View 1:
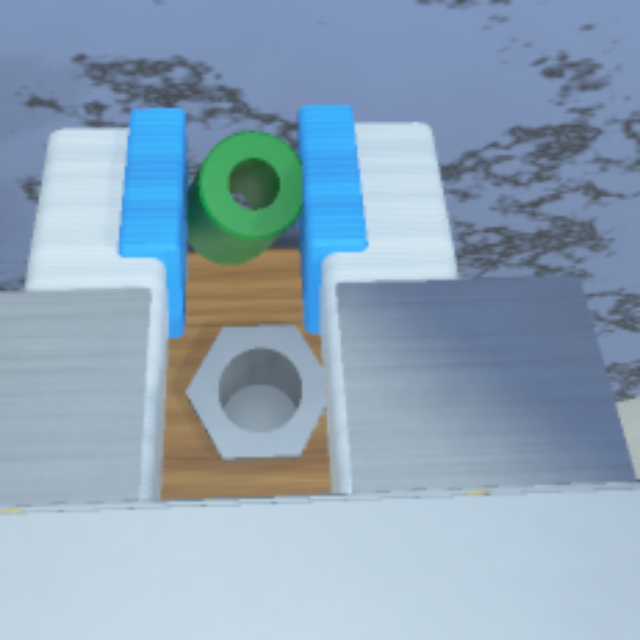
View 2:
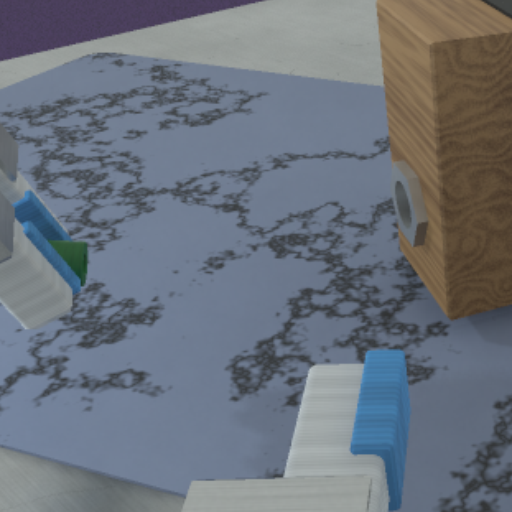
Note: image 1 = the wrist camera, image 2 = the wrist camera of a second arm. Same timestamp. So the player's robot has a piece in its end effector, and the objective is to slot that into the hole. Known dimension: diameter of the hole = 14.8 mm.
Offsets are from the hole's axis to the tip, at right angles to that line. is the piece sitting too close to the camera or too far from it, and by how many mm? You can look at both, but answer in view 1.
too close to the camera, 4 mm
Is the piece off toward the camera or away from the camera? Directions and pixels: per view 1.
toward the camera
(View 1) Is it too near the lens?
Yes
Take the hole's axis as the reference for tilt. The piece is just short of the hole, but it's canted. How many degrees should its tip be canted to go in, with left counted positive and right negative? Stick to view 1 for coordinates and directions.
-9°
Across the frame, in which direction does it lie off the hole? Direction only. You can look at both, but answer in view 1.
left
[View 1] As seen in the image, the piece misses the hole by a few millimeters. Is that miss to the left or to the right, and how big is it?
To the left, 4 mm
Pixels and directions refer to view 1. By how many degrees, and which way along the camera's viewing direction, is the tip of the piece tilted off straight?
13° away from the camera
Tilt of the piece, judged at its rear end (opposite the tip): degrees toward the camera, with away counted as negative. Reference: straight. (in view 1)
13°
